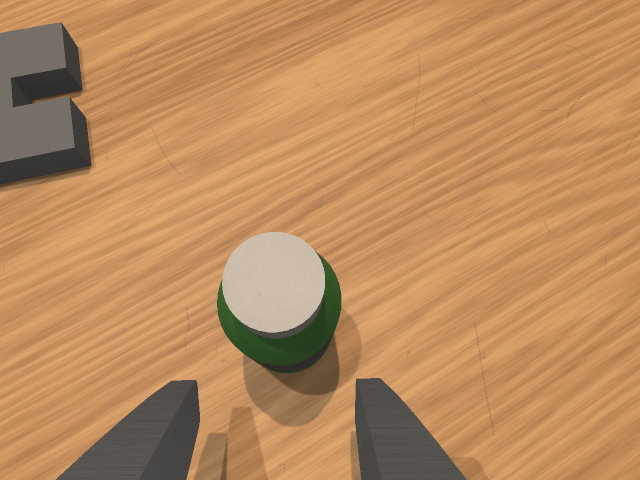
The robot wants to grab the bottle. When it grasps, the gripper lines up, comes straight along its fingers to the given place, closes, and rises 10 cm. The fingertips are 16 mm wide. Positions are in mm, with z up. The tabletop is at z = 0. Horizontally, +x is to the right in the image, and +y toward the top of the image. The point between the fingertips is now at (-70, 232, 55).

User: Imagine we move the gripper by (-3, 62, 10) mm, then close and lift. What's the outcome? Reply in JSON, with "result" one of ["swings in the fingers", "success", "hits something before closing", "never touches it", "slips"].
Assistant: {"result": "success"}

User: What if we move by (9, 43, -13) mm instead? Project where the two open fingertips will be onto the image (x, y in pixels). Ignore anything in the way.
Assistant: (238, 279) and (372, 278)

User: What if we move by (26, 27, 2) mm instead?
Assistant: (282, 314) and (431, 313)
